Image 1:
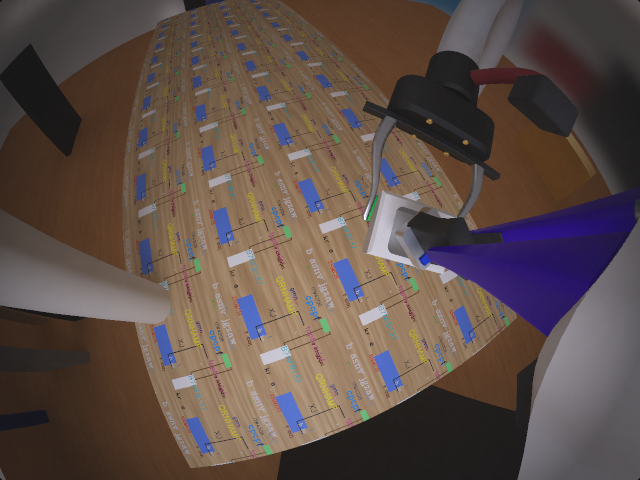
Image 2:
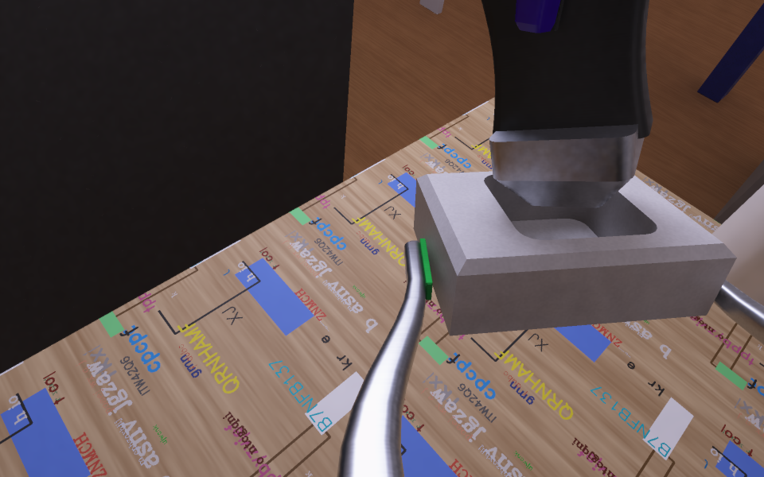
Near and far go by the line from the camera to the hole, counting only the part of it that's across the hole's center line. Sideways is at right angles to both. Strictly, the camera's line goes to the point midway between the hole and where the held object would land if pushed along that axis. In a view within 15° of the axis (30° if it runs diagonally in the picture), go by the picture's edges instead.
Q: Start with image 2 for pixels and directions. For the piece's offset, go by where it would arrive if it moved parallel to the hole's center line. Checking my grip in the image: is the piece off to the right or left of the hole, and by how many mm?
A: Right, 1.1 mm
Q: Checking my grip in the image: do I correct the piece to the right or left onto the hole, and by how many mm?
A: Left, 1.1 mm
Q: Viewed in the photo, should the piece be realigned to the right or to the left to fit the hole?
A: Left
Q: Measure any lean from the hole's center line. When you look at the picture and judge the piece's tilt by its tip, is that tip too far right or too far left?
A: The tip is too far right.
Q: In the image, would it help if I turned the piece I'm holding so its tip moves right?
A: No
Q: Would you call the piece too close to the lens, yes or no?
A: No
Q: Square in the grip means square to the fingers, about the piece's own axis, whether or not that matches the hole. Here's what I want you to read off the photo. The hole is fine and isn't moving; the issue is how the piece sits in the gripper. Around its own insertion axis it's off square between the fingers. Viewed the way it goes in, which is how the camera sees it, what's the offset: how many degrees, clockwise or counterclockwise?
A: 17 degrees counterclockwise
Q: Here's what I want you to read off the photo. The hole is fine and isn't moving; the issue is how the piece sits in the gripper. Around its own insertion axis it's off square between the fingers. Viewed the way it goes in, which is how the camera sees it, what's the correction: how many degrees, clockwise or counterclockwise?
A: 17 degrees clockwise
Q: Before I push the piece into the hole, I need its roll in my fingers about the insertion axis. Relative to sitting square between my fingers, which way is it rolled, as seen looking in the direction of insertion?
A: Counterclockwise
